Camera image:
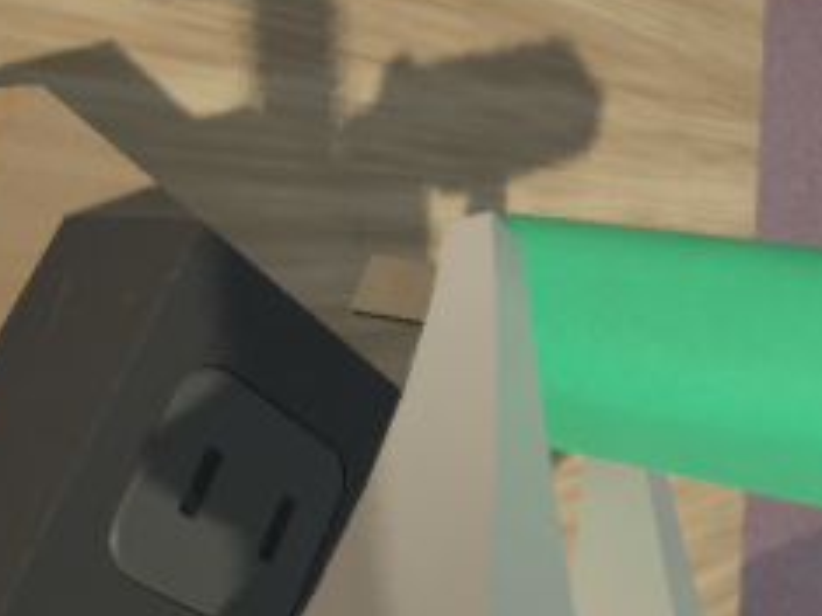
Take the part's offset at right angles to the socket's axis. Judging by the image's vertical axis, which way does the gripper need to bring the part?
Down

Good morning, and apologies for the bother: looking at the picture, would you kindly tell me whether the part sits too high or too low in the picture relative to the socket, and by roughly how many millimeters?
Too high, by 22.6 mm

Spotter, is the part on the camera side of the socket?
No

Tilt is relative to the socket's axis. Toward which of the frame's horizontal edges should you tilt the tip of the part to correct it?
Toward the bottom edge

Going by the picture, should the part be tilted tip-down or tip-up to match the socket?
tip-down

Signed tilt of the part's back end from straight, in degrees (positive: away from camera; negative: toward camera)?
+3.1°

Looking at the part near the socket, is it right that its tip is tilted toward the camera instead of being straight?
Yes

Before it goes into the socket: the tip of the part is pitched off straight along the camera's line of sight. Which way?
Toward the lens

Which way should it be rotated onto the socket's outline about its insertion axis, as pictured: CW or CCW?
CW

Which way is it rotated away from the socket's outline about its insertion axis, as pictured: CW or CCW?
CCW
